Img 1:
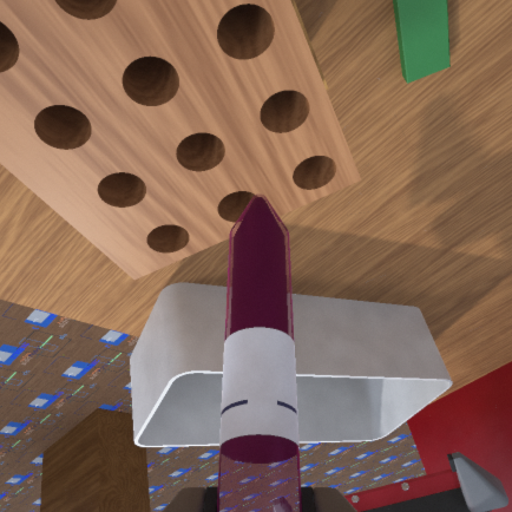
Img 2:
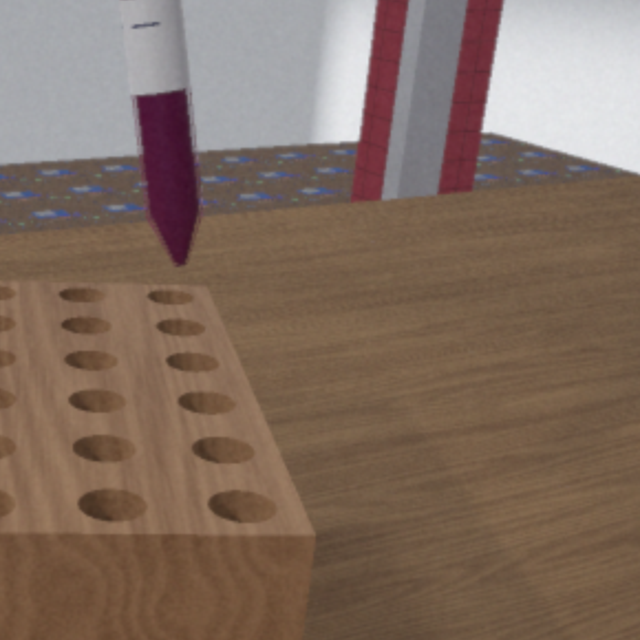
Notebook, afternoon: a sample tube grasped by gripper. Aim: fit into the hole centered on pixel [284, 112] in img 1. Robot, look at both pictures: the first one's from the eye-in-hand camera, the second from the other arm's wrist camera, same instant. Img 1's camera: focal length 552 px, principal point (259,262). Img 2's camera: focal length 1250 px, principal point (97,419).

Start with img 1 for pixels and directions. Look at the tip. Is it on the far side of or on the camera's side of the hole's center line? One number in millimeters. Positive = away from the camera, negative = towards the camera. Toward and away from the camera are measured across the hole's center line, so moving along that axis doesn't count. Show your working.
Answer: Img 1: tip at (259,199), hole at (284,112)
Img 2: tip at (180,264), hole at (222,450)
Let g be the gap along the axis, d the offset away from img 1's camera, and s the offset to the right in img 1
s ≈ -14.1 mm
In img 1 it looks 17.4 mm out along the axis: 0.62 g + 0.78 d + 0.05 s = 17.4
In img 2 it looks 44.6 mm out along the axis: 0.91 g - 0.42 d + 0.02 s = 44.6
Solving: g = 43.9 mm, d = -11.7 mm
So: -11.7

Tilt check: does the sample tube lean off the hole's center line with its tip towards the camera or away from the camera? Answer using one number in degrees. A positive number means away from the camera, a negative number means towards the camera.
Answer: 3

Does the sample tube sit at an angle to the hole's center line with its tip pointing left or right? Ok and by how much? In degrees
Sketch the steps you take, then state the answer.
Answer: Tip at (259,199)
50 mm back along its center line: (259,380)
If it were straight, that would be at (308,377)
The difference has a component of 46.4 px left
At about 5.1 px/mm, that's 46.4 / 5.1 = 9.1 mm
Its tail end leans asin(9.1 / 50) = 10° that way, so its tip points right
So: 10° right
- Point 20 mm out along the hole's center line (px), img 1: (299,153)
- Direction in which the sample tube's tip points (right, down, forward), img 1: [0.00, -0.78, 0.63]
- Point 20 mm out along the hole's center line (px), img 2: (229,376)
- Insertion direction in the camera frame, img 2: [-0.04, 0.91, 0.41]
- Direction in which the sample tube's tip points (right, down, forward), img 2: [0.13, 0.93, 0.34]
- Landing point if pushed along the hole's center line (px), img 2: (168,426)
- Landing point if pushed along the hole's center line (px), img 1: (231,96)

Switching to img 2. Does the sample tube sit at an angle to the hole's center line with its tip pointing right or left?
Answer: Right

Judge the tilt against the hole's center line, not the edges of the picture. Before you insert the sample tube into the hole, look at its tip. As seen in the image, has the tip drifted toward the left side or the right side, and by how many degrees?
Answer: The right side, 11 degrees
